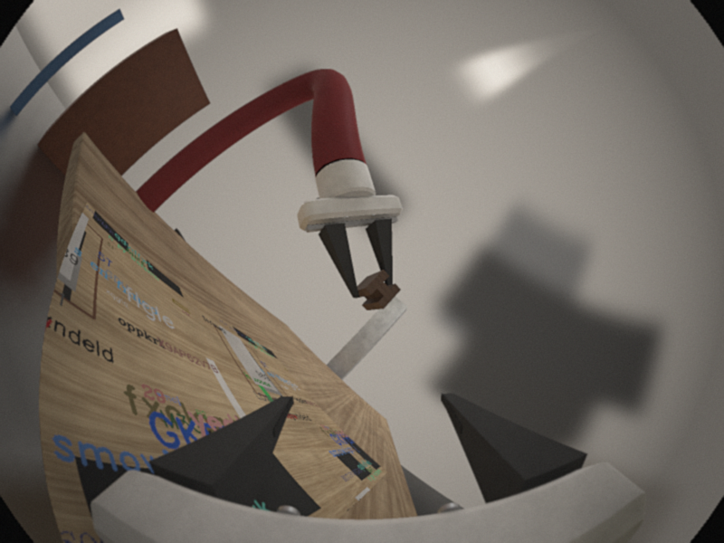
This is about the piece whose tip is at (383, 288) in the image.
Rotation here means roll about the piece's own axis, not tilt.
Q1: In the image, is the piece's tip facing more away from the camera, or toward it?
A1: toward
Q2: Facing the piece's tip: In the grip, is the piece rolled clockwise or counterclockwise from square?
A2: counterclockwise
